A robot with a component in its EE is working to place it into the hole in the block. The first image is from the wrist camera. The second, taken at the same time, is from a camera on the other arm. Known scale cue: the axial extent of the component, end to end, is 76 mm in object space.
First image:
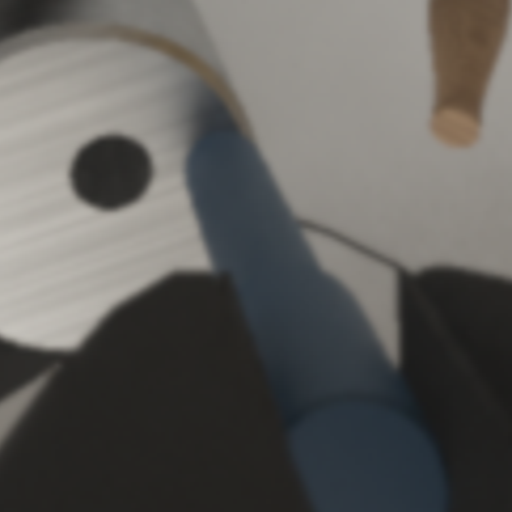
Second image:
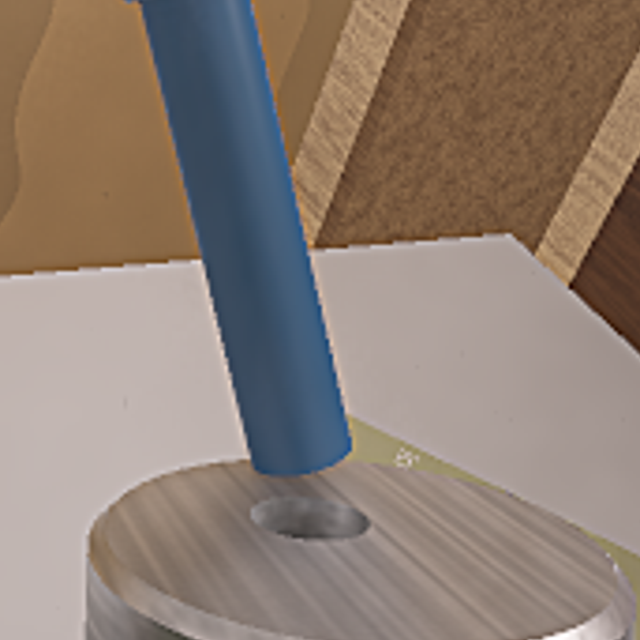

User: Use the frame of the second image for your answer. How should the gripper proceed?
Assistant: Swing the component's back end 15 degrees right and 7 degrees away from the camera, pivoting on its tip. Shift the component 1.1 mm right and 14.4 mm toward the camera. Then push it straight in.
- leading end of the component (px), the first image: [225, 173]
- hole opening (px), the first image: [111, 172]
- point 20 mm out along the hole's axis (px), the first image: [136, 270]
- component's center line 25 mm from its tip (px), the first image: [253, 242]
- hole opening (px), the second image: [309, 517]
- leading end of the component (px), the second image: [301, 453]
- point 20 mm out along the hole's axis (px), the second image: [319, 306]
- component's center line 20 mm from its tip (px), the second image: [258, 272]
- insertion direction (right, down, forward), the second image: [-0.03, 1.00, 0.09]
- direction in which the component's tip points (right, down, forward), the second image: [0.25, 0.96, 0.16]
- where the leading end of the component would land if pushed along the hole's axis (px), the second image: [300, 468]
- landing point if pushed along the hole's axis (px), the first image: [222, 166]
